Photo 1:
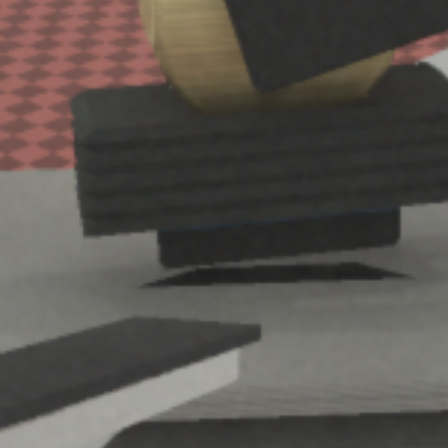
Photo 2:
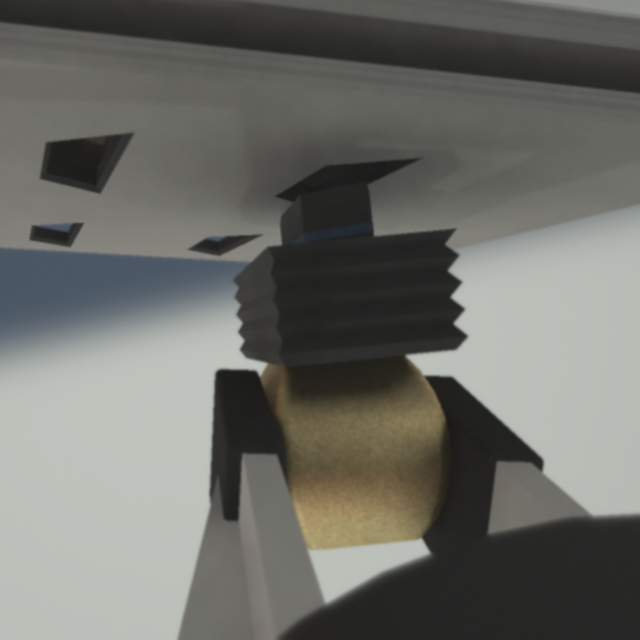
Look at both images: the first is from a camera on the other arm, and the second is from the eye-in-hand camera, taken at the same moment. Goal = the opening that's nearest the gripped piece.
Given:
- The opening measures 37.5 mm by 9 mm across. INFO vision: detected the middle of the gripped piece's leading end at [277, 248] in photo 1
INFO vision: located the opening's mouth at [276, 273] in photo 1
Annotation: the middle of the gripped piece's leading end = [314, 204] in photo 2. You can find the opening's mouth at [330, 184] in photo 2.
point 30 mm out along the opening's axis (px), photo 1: [269, 76]
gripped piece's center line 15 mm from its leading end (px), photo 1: [273, 154]
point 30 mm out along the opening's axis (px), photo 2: [326, 370]
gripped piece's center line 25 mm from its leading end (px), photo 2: [330, 358]
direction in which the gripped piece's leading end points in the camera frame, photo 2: [-0.10, -0.99, 0.03]
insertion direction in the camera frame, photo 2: [0.03, -1.00, 0.06]
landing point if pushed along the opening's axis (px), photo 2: [315, 183]
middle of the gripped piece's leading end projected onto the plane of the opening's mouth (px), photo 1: [278, 269]
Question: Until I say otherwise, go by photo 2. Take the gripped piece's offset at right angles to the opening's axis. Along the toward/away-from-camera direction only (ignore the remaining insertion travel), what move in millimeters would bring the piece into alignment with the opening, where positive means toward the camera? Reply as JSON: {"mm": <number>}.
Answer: {"mm": -1.1}
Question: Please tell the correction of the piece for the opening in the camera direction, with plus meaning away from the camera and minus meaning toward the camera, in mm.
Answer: +1.1 mm
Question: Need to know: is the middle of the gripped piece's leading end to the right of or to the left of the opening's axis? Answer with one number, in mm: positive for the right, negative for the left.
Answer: -2.4
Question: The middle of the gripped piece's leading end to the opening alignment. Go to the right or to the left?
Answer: right
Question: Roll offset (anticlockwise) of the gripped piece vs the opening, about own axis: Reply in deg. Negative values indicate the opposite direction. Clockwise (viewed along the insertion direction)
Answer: 11
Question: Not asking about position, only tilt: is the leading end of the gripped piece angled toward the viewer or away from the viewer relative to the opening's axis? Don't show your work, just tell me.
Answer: toward
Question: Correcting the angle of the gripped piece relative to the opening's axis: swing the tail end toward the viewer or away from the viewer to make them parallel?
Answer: toward
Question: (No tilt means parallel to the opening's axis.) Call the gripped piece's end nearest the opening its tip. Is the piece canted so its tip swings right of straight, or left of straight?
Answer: Left
